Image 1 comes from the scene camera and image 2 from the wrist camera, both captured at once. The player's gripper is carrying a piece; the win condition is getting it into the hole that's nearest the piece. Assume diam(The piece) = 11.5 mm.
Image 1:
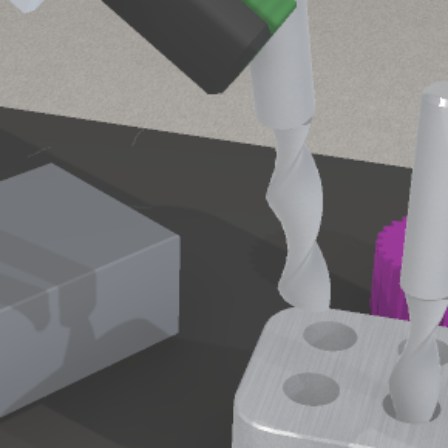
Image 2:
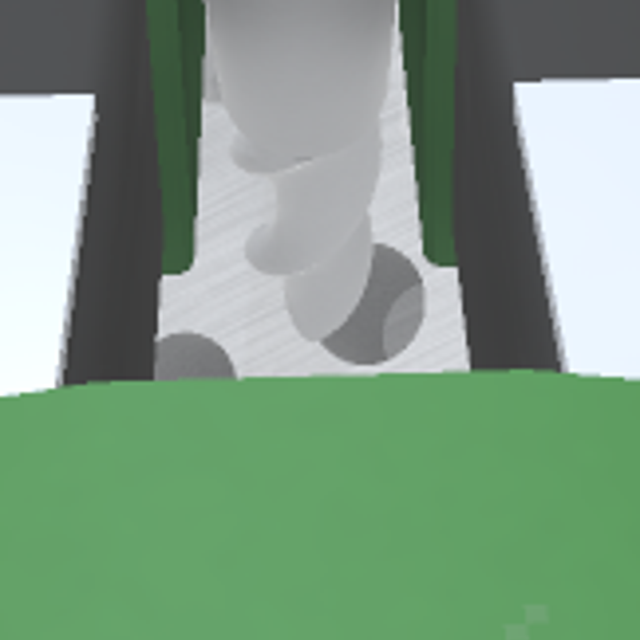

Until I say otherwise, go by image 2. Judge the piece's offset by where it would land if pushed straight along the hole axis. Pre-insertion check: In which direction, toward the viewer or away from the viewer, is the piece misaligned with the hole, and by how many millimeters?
Toward the viewer, 3.0 mm
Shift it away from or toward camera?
Away
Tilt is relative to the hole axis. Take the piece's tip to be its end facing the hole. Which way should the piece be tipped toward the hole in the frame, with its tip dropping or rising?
rising
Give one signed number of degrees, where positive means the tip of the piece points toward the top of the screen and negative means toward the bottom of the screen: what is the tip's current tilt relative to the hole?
-12
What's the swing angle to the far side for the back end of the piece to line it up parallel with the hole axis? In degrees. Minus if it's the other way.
16
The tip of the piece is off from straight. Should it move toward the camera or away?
toward
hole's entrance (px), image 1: (311, 389)
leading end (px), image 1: (305, 300)
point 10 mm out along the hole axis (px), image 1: (314, 353)
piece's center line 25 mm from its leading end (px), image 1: (297, 224)
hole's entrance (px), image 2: (366, 303)
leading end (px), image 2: (309, 283)
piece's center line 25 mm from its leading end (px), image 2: (307, 210)
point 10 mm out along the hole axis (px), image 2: (336, 288)
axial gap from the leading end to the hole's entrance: 24.5 mm
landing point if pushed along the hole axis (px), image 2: (388, 319)
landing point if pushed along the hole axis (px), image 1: (298, 390)
